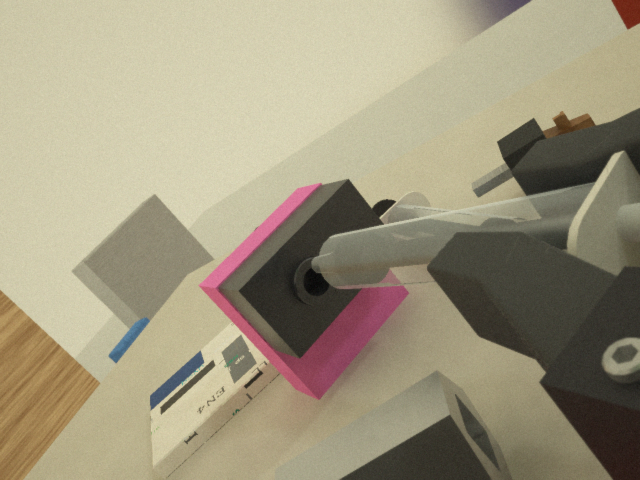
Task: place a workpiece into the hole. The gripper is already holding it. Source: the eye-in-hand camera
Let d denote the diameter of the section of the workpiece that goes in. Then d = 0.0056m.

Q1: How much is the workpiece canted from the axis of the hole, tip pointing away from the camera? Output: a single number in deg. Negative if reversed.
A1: -4.6
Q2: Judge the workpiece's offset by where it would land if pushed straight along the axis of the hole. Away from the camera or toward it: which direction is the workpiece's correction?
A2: Away from the camera.
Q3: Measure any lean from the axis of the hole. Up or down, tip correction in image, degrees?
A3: Up 4.8°
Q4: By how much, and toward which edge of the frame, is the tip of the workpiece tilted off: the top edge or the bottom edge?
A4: 4.8° toward the bottom edge
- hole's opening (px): (316, 281)
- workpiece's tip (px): (318, 264)
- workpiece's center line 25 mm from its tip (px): (372, 257)
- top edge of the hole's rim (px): (317, 266)
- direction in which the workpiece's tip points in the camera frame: [-0.53, 0.10, 0.84]
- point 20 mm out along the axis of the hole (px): (350, 283)
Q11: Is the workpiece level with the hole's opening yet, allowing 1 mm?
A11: no
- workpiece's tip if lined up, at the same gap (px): (334, 282)
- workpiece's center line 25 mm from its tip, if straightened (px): (365, 265)
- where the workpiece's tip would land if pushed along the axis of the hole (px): (301, 264)
